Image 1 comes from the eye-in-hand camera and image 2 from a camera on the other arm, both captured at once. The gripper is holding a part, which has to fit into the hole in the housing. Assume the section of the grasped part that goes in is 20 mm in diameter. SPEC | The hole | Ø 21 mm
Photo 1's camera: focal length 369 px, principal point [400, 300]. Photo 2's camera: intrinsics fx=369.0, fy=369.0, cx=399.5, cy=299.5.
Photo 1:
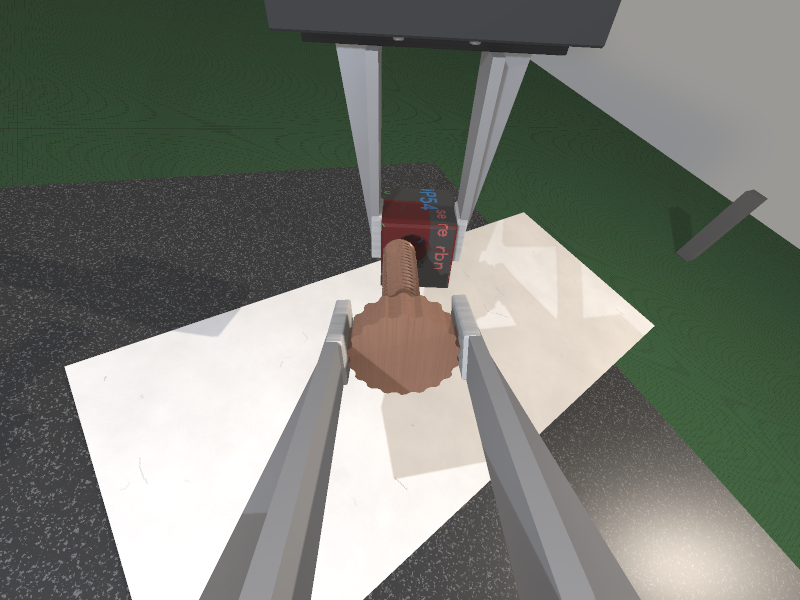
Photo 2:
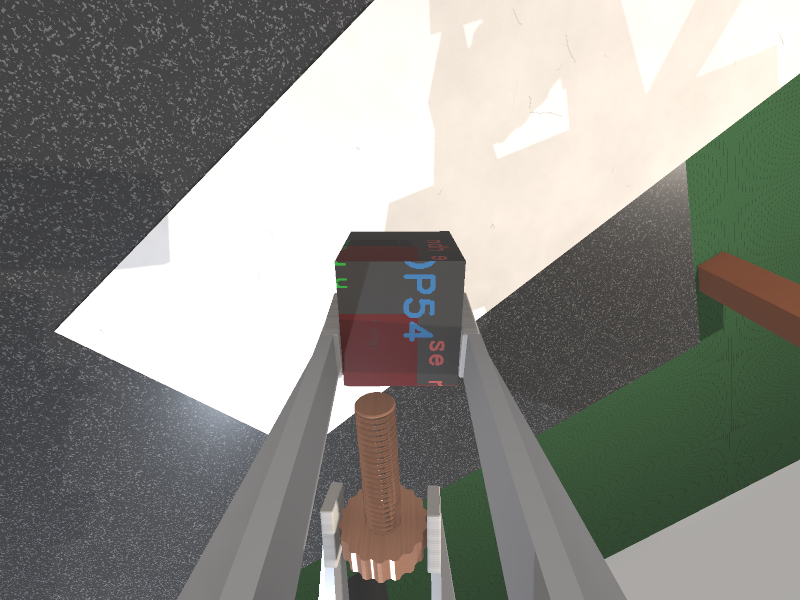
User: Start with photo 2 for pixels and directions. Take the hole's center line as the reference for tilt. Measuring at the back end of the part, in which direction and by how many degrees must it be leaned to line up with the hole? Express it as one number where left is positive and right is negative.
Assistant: +2°
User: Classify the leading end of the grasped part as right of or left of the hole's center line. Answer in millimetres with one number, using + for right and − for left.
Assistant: -9.0
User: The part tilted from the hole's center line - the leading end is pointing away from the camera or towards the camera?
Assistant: away
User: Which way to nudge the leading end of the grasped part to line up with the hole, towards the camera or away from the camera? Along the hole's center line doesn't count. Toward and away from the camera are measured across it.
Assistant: away
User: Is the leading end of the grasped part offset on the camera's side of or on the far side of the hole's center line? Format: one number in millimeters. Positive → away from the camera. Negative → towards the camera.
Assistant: -7.5
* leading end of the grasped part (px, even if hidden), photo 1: [399, 252]
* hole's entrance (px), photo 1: [412, 250]
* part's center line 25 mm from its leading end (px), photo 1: [400, 275]
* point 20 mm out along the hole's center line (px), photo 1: [412, 268]
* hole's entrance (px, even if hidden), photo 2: [393, 364]
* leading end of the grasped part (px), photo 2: [374, 403]
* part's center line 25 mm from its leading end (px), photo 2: [378, 445]
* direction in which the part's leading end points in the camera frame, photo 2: [-0.04, -0.94, -0.35]
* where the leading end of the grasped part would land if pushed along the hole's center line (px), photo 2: [373, 374]
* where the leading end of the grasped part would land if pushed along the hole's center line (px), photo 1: [399, 239]
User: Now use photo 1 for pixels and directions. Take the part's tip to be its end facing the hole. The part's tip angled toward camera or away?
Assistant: away
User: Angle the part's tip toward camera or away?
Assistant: toward
